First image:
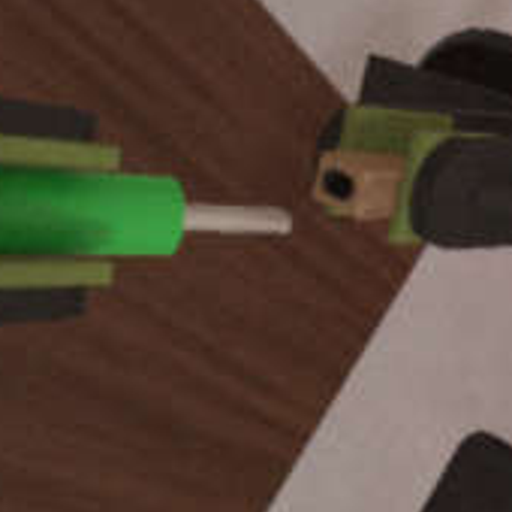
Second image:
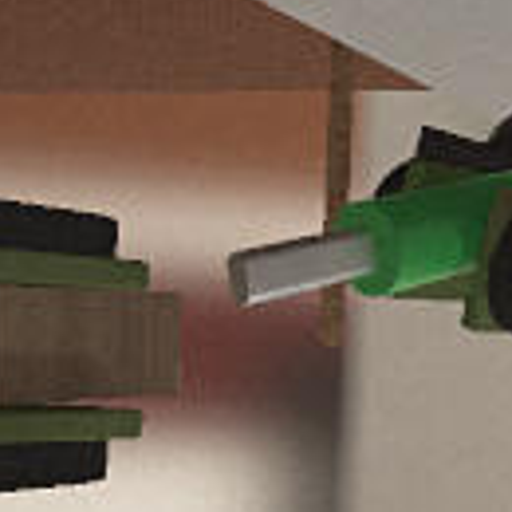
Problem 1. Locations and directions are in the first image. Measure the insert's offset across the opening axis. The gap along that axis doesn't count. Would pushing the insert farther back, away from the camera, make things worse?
Yes
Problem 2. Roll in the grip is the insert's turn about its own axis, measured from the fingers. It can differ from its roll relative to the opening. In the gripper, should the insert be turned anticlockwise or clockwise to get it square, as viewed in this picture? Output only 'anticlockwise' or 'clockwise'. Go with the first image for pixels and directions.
anticlockwise
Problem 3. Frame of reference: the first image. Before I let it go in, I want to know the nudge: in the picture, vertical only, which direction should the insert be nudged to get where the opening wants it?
Up
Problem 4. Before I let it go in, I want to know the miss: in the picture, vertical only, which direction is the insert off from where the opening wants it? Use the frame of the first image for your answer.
Down
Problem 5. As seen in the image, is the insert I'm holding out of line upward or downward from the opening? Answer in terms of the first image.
downward
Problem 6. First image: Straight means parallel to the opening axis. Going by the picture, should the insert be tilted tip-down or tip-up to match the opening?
tip-up
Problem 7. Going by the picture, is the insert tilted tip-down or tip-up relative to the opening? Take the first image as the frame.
tip-down
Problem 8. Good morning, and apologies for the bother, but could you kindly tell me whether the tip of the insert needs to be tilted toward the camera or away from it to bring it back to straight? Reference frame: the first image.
Away
